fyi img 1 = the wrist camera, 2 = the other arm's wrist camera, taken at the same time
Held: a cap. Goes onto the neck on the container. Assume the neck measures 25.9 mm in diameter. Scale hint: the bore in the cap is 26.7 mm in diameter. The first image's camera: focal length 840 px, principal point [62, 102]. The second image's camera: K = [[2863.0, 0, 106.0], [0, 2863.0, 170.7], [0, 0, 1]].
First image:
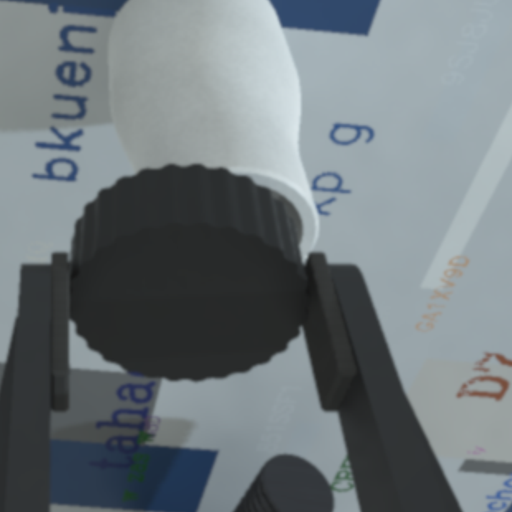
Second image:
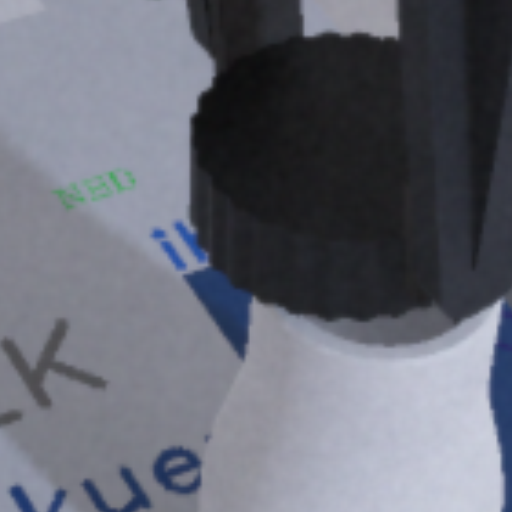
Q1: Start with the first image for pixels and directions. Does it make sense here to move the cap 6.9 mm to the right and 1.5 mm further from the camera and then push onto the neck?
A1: No. Tilt the cap's tail end 3 deg to the right, pivoting on its leading end. Then make that move, and push it straight on.
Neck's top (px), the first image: [229, 236]
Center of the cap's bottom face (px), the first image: [182, 248]
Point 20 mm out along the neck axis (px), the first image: [250, 348]
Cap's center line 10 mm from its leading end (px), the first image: [186, 302]
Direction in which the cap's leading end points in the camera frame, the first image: [0.07, -0.59, 0.80]
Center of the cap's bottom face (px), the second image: [343, 211]
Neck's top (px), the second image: [379, 270]
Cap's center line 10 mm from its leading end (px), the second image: [347, 140]
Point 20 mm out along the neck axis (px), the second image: [398, 130]
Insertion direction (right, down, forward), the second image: [-0.02, 0.72, 0.70]
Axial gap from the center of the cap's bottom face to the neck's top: 2.5 mm
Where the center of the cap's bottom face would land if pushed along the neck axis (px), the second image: [341, 228]
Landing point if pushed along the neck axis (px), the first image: [181, 235]
